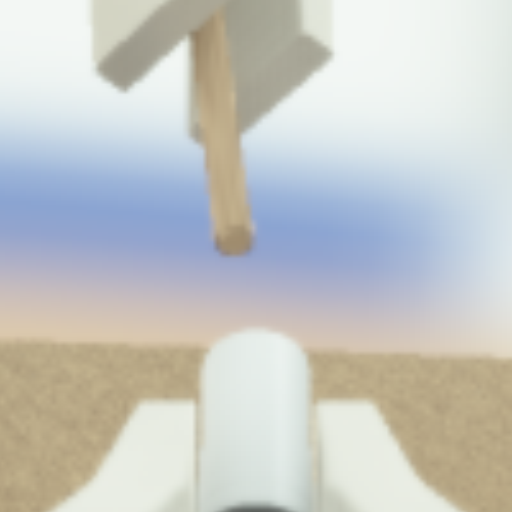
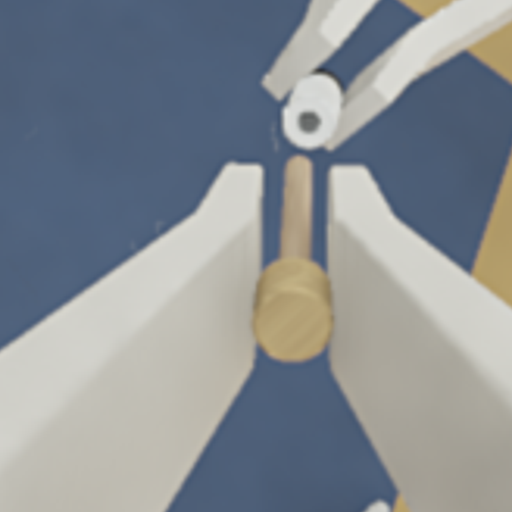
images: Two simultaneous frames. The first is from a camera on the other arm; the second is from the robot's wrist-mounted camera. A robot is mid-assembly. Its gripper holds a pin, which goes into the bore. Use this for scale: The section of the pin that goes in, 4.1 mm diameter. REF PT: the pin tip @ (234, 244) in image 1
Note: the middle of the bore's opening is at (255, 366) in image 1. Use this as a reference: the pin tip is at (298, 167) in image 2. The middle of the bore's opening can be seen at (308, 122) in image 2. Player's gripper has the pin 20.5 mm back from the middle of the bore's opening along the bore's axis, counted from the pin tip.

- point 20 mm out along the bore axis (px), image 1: (255, 229)
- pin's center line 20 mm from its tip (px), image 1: (219, 125)
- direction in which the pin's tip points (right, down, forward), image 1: [0.09, 0.70, -0.71]
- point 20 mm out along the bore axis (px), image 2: (299, 148)
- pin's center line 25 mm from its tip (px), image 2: (296, 220)
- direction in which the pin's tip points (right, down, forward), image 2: [0.00, -0.30, 0.95]
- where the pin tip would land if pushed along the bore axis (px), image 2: (308, 139)
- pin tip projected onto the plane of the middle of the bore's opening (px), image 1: (232, 384)
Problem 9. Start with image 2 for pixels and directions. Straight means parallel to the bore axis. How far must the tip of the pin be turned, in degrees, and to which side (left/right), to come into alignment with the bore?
4 degrees, right
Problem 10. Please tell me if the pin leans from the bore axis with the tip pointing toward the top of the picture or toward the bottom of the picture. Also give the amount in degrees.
3 deg up
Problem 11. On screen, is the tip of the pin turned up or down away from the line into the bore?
up
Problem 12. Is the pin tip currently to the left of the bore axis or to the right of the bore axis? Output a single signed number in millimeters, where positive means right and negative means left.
0
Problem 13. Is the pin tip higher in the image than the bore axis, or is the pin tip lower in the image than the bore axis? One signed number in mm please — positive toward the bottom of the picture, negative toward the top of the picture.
3
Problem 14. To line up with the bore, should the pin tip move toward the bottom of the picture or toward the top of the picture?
up
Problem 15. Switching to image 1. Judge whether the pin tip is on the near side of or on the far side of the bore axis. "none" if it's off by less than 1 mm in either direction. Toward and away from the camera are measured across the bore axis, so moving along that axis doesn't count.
far side
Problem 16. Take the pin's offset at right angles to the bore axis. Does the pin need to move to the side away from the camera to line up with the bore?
No
